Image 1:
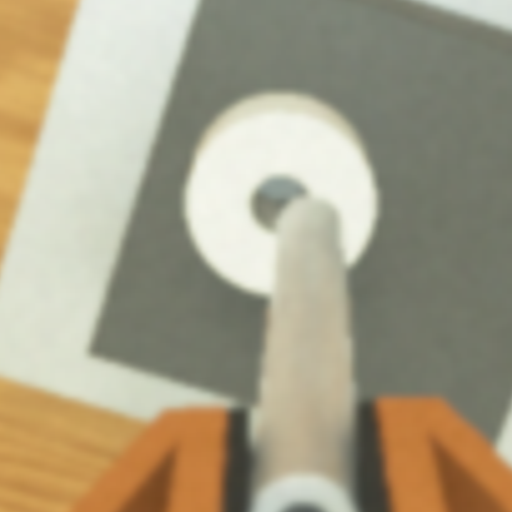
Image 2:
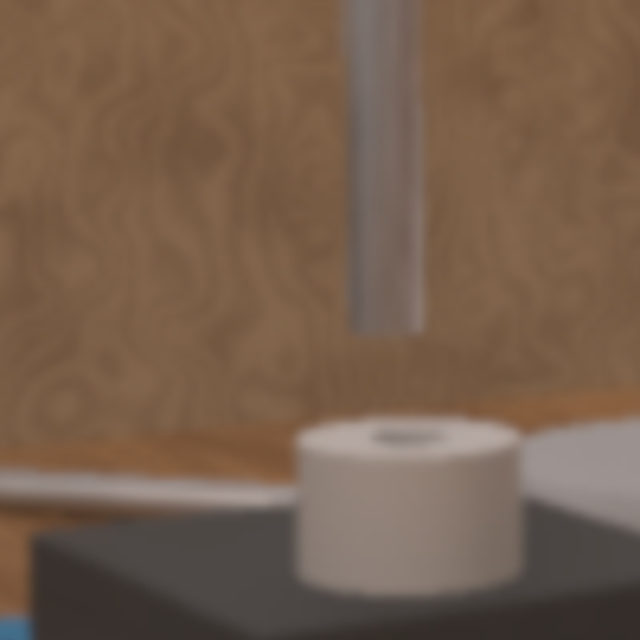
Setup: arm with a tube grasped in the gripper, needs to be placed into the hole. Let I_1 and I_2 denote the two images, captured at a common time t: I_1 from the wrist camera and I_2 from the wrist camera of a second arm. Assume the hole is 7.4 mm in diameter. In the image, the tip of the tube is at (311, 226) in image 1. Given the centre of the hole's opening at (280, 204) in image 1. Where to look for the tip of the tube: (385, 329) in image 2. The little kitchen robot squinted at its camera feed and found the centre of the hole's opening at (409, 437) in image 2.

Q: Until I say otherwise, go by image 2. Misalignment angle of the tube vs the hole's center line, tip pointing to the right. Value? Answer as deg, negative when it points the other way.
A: 0
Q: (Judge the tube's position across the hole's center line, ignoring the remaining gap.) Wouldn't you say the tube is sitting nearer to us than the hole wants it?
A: No
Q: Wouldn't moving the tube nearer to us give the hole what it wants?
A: Yes
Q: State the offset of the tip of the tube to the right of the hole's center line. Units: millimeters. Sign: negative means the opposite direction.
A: -2.2
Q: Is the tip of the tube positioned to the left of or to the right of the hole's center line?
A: Left
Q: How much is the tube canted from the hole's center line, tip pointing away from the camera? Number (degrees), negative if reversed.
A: 2
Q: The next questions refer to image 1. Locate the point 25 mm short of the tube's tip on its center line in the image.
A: (309, 278)
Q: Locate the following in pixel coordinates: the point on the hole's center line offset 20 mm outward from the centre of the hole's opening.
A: (281, 245)
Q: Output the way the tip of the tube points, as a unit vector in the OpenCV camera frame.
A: [0.02, -0.28, 0.96]
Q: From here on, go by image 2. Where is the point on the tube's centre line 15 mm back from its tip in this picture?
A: (383, 175)
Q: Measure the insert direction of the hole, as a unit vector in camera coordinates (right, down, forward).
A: [-0.01, 0.99, 0.14]
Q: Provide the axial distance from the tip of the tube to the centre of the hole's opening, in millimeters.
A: 10.1 mm
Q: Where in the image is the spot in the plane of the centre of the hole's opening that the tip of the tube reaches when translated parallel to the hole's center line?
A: (386, 433)
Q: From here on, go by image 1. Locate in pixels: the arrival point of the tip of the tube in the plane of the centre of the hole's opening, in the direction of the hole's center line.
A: (309, 207)
